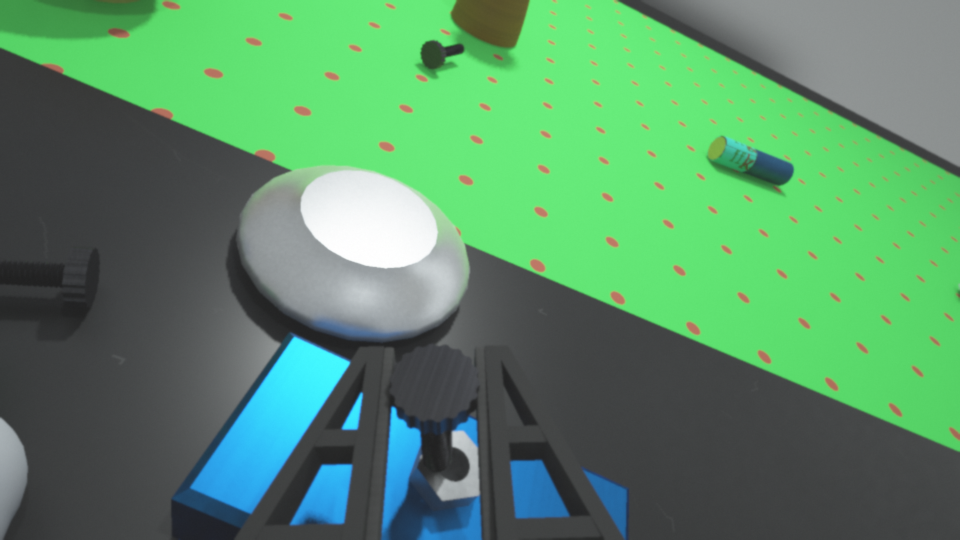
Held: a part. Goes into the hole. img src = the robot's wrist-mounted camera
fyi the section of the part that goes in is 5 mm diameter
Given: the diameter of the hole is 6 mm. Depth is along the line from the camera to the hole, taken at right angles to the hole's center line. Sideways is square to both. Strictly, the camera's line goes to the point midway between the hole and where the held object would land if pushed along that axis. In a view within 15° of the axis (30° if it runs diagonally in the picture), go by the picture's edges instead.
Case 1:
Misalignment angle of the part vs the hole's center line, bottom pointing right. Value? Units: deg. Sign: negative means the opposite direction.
16

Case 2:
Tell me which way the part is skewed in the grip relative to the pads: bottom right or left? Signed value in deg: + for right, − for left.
0

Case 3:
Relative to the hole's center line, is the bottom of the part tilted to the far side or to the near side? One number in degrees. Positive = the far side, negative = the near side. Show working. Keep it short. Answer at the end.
Bottom at (437, 458)
20 mm back along its center line: (435, 394)
If it were straight, that would be at (484, 398)
The difference has a component of 24.0 px to the near side
At about 5.94 px/mm, that's 24.0 / 5.94 = 4.0 mm
Its rear end leans asin(4.0 / 20) = 12° that way, so its bottom points to the far side
So: 12

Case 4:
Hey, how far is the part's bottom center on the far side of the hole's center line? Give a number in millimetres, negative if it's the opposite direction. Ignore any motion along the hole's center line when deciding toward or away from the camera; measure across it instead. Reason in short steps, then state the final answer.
Bottom at (437, 458), hole at (453, 463)
Gap along the axis ≈ 0.9 mm
Pushed straight in, it lands at (435, 461)
Its miss has a component of 10.2 px to the near side
Scale that way ≈ 5.44 px/mm
Offset = 10.2 / 5.44 = 1.9 mm
So: -1.9

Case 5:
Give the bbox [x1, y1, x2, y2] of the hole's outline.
[436, 446, 469, 481]

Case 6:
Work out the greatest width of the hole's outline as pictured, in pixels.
37

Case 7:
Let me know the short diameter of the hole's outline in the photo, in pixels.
32

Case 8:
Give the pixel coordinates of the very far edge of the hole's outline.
(463, 451)

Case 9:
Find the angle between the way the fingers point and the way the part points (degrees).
90

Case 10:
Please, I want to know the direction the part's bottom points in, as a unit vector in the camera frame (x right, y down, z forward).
[-0.05, 0.70, 0.72]

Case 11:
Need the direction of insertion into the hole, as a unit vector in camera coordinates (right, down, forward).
[-0.38, 0.65, 0.65]
